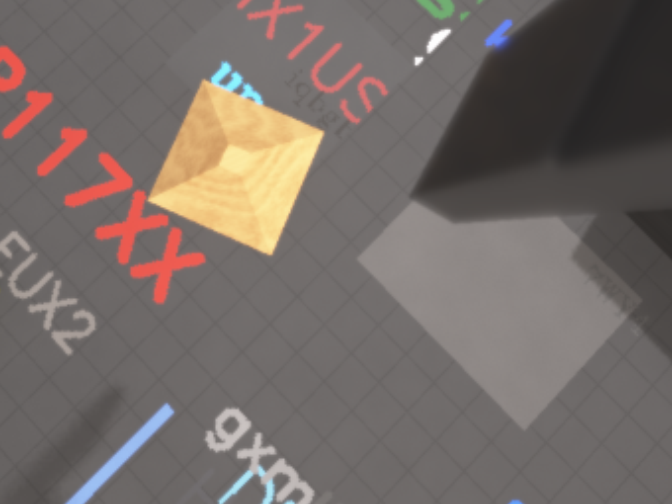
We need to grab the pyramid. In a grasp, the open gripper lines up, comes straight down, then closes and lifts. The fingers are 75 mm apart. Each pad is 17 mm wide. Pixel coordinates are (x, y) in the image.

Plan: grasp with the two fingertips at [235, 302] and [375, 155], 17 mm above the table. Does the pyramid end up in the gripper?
No.
